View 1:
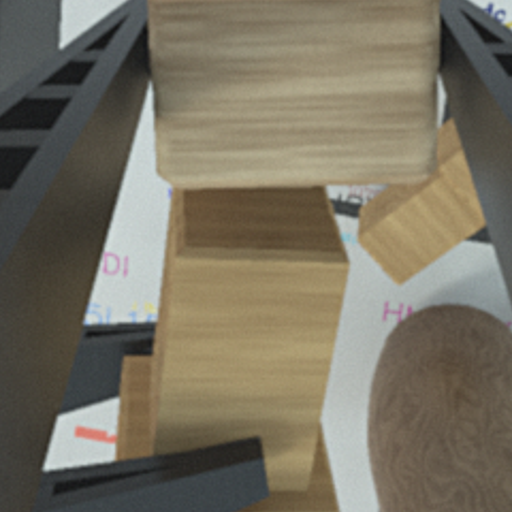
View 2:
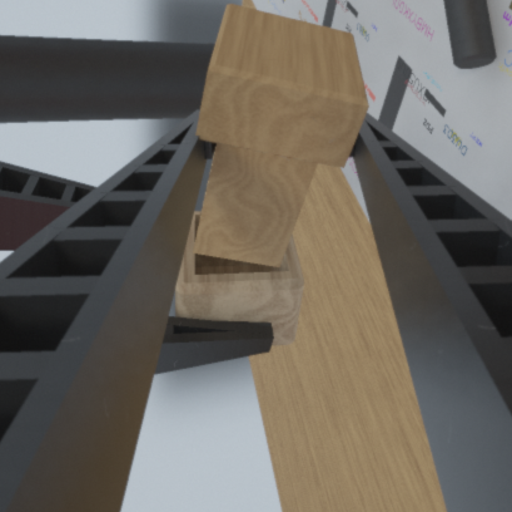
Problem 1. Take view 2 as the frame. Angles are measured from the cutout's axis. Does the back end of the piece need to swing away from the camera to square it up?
Yes
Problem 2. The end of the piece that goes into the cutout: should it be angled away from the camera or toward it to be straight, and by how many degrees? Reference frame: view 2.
Toward the camera, 8°
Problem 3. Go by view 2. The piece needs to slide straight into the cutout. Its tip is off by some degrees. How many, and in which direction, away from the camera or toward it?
8 degrees, away from the camera.
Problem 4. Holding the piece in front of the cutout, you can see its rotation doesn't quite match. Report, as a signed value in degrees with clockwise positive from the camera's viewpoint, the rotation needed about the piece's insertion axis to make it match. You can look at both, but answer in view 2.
-8 degrees
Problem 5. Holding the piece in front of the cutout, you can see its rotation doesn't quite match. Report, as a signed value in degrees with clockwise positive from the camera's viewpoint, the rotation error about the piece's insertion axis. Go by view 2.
+8 degrees
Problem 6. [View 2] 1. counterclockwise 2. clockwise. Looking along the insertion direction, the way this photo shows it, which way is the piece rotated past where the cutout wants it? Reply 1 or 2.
2
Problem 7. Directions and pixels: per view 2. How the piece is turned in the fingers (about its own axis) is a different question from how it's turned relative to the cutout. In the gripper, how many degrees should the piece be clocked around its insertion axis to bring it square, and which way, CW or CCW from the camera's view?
2° CCW
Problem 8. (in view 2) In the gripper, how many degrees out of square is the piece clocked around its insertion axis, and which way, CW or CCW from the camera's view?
2° CW
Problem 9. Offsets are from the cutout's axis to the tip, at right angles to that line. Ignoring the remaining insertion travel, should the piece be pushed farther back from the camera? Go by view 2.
Yes.
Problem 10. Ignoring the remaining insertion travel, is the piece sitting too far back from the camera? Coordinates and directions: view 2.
No.
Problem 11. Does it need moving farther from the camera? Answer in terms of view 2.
Yes.
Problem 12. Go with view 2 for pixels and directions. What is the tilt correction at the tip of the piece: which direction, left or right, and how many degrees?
Right, 8°
